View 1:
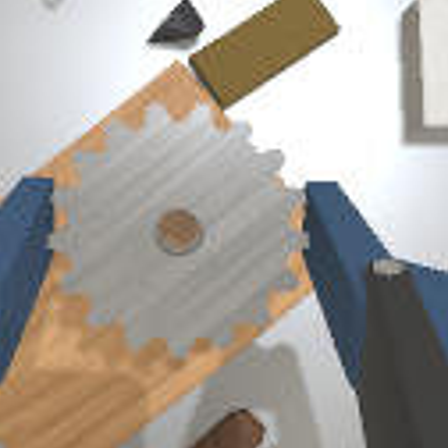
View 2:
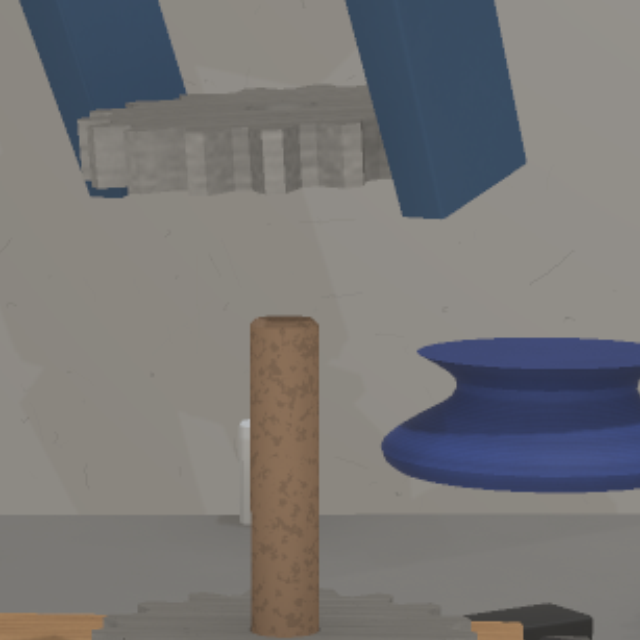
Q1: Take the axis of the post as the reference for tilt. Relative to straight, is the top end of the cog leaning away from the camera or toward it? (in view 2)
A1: It leans 5 degrees toward the camera.

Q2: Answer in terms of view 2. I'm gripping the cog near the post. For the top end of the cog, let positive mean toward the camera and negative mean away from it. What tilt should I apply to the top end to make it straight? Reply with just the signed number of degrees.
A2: -5

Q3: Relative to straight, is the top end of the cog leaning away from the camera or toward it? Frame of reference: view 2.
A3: It leans 5 degrees toward the camera.

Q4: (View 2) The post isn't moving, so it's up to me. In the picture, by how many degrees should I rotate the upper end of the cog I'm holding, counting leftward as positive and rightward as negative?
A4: -3°

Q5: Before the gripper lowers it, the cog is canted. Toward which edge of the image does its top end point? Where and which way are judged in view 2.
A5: Left

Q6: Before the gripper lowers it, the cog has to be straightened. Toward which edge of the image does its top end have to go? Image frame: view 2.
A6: Right
